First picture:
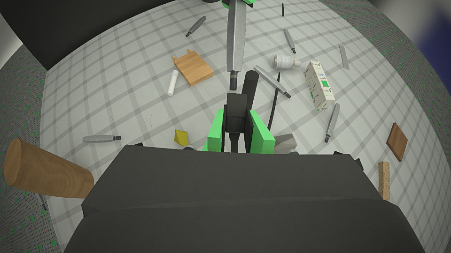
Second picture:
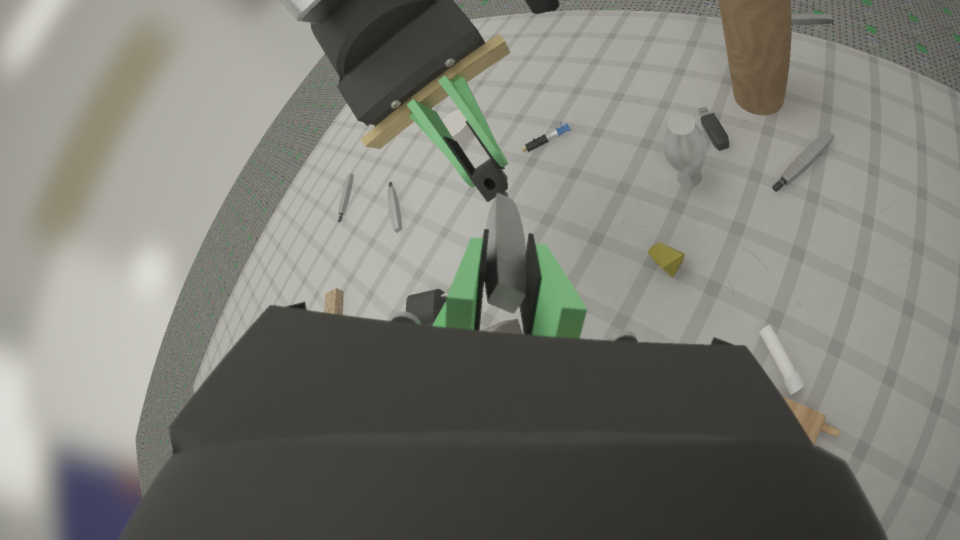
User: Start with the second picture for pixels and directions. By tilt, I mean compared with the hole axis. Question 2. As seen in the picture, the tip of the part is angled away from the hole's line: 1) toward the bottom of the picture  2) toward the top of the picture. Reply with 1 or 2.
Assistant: 2
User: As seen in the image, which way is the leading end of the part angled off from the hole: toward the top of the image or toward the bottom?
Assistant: top
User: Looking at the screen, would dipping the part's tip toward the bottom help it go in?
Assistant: Yes
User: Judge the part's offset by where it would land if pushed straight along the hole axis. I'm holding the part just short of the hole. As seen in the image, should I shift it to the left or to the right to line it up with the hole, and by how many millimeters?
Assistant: To the left, 6 mm
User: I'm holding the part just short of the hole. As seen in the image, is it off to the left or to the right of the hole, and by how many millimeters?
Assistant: To the right, 6 mm
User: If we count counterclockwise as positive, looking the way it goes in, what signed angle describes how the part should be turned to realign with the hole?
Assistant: -29°
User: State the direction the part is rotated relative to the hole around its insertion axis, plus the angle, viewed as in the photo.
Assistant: counterclockwise, 29°
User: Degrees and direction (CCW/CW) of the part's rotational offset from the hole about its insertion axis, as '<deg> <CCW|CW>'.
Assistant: 29 CCW
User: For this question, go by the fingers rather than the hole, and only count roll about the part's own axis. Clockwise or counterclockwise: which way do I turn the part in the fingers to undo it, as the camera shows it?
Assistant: counterclockwise
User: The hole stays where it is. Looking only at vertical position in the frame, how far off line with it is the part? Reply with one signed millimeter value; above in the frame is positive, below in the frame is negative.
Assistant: -4 mm
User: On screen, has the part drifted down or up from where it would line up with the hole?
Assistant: Down
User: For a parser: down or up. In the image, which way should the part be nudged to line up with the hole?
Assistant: up
